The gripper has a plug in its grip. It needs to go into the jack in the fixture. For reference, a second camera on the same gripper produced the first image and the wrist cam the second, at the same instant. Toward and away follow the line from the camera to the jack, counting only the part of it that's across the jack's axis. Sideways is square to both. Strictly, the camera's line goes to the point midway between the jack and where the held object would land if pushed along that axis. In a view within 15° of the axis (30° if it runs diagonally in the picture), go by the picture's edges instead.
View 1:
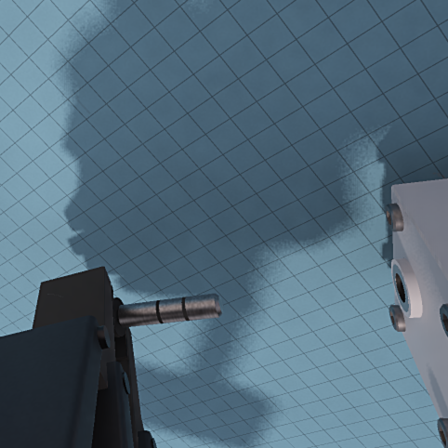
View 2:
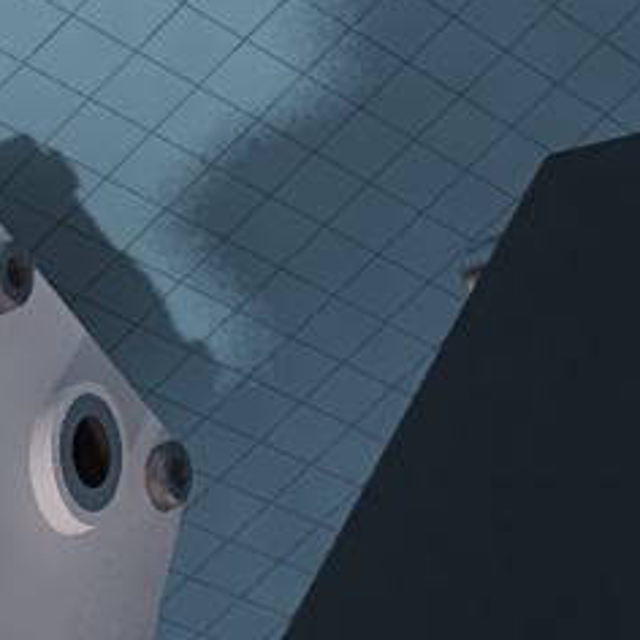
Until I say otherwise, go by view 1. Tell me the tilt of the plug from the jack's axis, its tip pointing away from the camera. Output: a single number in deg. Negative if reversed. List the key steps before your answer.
If it were straight, the plug would be seen about 96° from end-on
It's seen about 101° from end-on
Its tail end leans 101 - 96 = 5° away from the camera, so its tip points toward the camera
Final answer: -5

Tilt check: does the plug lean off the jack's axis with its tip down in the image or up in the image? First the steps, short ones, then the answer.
Tip at (221,304)
20 mm back along its center line: (151,312)
If it were straight, that would be at (149,307)
The difference has a component of 5.2 px down in the image
At about 3.71 px/mm, that's 5.2 / 3.71 = 1.4 mm
Its tail end leans asin(1.4 / 20) = 4° that way, so its tip points up in the image
Final answer: Up

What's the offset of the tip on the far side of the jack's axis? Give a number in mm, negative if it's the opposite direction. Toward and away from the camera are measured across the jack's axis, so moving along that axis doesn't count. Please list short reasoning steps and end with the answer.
View 1: tip at (221,304), jack at (400,287)
View 2: tip at (470,284), jack at (91,451)
Let g be the gap along the axis, d the offset away from view 1's camera, and s the offset downward in view 1
s ≈ 2.1 mm
In view 1 it looks 41.4 mm out along the axis: 0.98 g + 0.2 d = 41.4
In view 2 it looks -1.0 mm across the axis (down is positive): -1.0 d + 0.02 s = -1.0
Solving: g = 42.0 mm, d = 1.0 mm
Final answer: +1.0
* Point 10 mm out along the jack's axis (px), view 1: (353,290)
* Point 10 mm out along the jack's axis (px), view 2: (185,413)
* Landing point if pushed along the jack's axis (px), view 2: (78,445)
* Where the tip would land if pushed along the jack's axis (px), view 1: (401,297)
